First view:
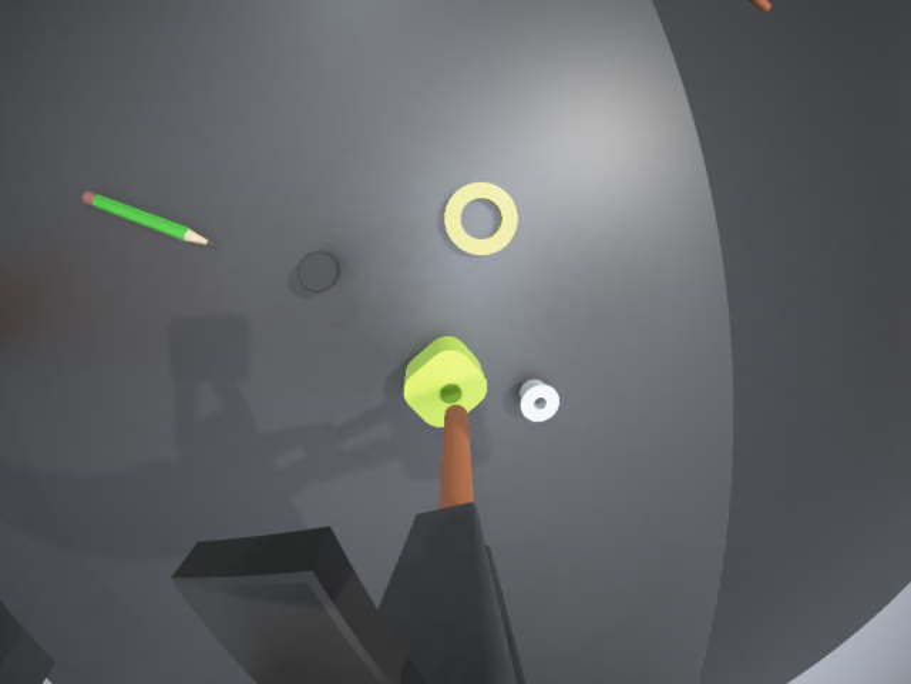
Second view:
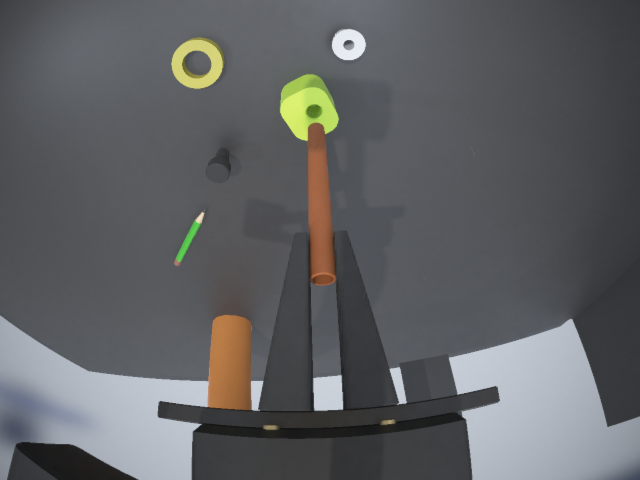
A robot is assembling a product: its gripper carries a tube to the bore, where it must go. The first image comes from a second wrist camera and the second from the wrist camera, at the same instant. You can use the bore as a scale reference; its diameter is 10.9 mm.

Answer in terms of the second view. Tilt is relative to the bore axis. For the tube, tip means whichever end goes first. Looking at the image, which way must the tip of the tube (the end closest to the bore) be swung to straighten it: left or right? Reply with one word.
left

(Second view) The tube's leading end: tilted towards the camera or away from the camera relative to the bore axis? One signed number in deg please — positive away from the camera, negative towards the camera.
-3

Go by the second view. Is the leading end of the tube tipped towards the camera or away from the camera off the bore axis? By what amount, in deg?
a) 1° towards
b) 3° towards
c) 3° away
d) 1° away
b

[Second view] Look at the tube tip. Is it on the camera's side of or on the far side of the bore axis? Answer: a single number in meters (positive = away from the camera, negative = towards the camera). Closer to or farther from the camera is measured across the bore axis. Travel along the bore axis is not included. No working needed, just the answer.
-0.001
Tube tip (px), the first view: (456, 415)
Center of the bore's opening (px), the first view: (450, 394)
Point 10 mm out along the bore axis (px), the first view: (452, 402)
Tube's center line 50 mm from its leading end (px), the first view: (456, 473)
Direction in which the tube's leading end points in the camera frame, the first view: [0.00, -0.24, 0.97]
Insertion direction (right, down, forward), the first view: [-0.07, -0.27, 0.96]
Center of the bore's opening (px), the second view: (314, 112)
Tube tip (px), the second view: (316, 129)
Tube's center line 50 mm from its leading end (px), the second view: (318, 185)
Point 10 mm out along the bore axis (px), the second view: (315, 118)
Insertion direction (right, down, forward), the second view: [-0.08, -0.77, 0.63]
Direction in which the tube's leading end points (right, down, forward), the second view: [-0.03, -0.81, 0.59]
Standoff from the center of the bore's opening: 0.026 m
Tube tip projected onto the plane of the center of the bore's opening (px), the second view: (313, 111)
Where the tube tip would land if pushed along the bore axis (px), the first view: (452, 392)

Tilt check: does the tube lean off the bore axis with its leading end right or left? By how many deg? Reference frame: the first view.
Right, 4°

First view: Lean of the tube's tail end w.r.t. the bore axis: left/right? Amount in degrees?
Left, 4°
